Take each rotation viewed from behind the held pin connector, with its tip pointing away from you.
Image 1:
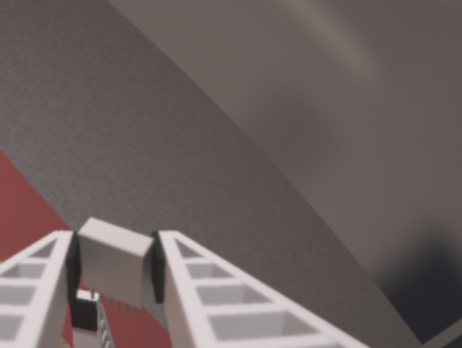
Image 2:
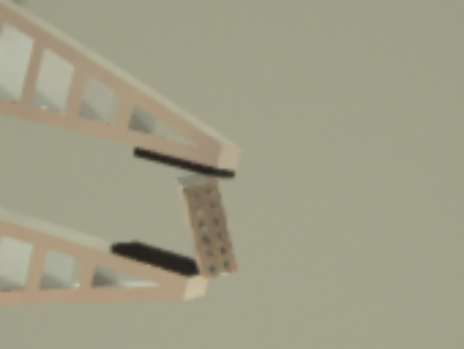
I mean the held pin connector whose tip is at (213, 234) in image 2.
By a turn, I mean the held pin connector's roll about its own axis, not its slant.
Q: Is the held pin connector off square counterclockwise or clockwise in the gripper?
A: Clockwise
